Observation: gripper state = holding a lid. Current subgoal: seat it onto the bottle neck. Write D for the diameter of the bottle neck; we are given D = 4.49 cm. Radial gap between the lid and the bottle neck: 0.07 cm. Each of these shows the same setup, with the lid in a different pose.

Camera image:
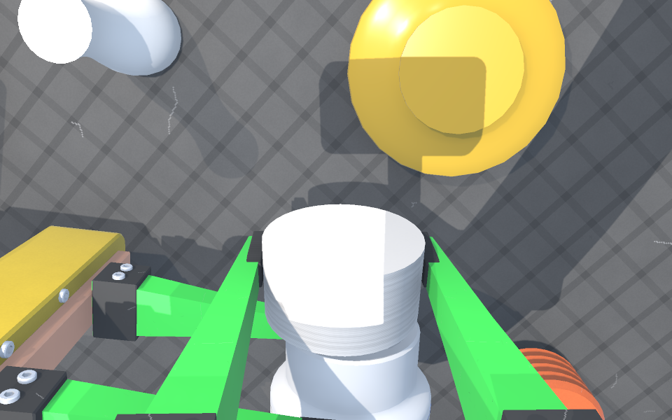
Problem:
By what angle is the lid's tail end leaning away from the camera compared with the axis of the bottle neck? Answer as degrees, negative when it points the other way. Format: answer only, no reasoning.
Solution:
-6
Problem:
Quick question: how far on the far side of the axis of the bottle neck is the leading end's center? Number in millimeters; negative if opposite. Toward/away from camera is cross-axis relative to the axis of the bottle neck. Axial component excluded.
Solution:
0.2
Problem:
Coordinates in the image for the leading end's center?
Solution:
[341, 306]
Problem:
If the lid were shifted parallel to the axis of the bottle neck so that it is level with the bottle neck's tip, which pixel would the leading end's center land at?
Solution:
[341, 322]
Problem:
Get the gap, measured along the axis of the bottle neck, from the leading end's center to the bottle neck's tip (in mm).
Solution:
6.0 mm

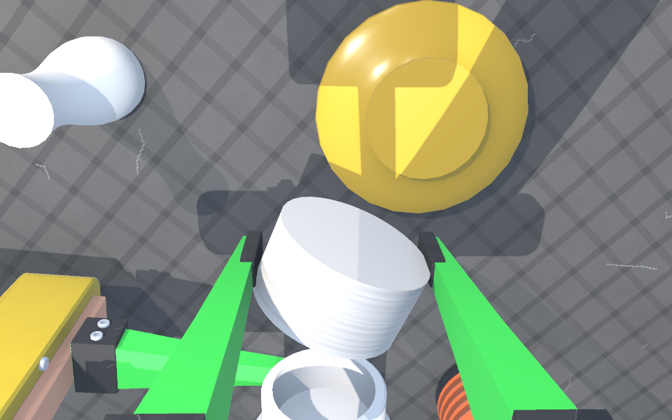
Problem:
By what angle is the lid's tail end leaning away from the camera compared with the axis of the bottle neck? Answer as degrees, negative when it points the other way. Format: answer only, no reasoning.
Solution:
0
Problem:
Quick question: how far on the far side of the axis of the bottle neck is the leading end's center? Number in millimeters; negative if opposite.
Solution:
0.4
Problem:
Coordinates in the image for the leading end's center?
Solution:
[325, 303]
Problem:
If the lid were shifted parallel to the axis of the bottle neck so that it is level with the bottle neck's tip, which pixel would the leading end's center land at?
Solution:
[324, 386]
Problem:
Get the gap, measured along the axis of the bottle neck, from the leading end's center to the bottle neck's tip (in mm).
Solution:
35.1 mm
